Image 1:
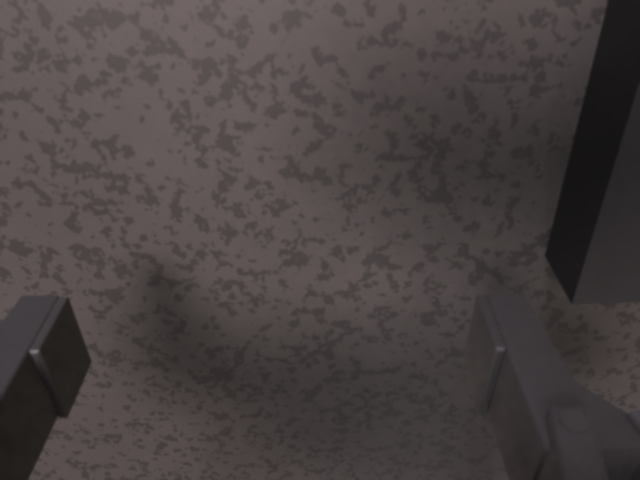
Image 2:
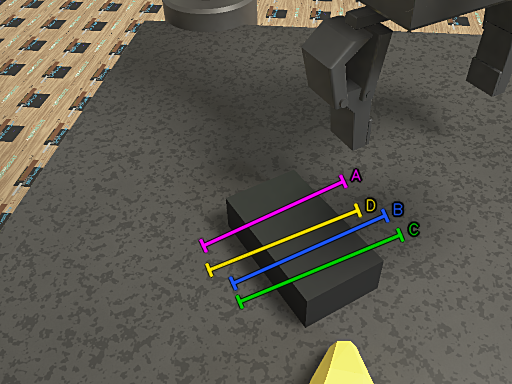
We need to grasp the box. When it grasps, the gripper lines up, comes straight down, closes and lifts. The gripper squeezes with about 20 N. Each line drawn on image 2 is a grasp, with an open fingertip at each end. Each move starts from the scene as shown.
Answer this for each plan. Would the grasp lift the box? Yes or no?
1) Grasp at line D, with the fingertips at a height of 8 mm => Yes
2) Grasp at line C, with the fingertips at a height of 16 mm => Yes
